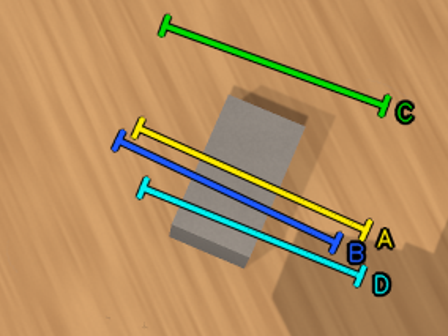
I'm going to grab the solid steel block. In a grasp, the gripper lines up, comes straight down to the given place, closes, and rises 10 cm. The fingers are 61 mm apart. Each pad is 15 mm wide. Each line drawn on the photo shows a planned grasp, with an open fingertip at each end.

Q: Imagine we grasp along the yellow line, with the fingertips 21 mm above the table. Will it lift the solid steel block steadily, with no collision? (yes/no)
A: no
